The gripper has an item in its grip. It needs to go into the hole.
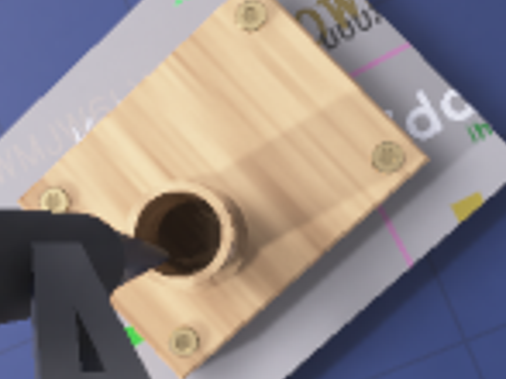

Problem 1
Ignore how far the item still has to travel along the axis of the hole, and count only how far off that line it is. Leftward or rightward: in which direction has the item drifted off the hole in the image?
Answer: Leftward
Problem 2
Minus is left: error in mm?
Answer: -2.2 mm
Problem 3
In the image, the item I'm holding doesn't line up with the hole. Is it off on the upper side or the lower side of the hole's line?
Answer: lower
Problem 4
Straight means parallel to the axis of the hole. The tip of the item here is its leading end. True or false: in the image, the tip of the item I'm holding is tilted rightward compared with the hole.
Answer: True
